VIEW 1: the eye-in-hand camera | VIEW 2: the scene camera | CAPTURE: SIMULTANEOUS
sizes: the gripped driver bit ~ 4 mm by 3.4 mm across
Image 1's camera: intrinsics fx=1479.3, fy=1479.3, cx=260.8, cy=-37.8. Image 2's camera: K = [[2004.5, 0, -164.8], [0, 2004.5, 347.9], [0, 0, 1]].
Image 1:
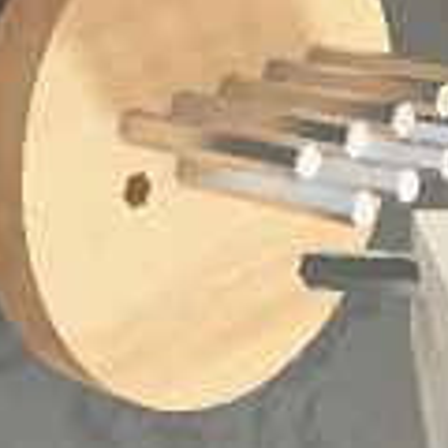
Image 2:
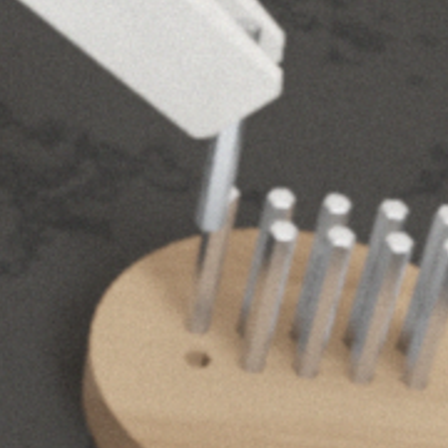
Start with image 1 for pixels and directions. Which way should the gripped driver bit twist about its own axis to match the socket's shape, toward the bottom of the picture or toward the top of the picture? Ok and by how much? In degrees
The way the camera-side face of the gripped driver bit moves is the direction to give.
4° down
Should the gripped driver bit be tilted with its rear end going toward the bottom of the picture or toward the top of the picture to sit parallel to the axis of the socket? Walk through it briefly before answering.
Tip at [309, 268]
10 mm back along its center line: [391, 272]
If it were straight, that would be at [393, 290]
The difference has a component of 16.4 px toward the top of the picture
At about 11.07 px/mm, that's 16.4 / 11.07 = 1.5 mm
Its rear end leans asin(1.5 / 10) = 9° that way, so its tip points toward the bottom of the picture
Answer: down
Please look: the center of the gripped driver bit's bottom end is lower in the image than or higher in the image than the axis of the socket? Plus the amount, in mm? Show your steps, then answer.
Tip at [309, 268], socket at [137, 190]
Gap along the axis ≈ 26.5 mm
Pushed straight in, it lands at [122, 218]
Its miss has a component of 30.8 px toward the bottom of the picture
Scale that way ≈ 9.33 px/mm
Offset = 30.8 / 9.33 = 3.3 mm
Answer: 3.3 mm lower
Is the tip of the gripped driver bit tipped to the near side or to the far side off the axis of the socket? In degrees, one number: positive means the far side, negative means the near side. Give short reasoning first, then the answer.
If it were straight, the gripped driver bit would be seen about 52° from end-on
It's seen about 48° from end-on
Its rear end leans 52 - 48 = 4° to the near side, so its tip points to the far side
Answer: 4
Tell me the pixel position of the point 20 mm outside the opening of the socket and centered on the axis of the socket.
[274, 223]
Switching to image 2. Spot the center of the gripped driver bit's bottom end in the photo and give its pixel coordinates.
[209, 225]
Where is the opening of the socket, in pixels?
[197, 358]
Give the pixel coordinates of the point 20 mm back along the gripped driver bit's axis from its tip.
[234, 92]
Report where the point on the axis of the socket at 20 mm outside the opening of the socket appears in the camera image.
[220, 253]
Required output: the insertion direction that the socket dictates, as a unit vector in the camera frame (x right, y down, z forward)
[-0.04, 0.74, 0.68]
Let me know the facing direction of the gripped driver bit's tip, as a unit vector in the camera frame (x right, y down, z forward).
[-0.06, 0.84, 0.55]
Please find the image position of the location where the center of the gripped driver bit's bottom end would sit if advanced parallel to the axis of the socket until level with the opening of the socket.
[180, 367]
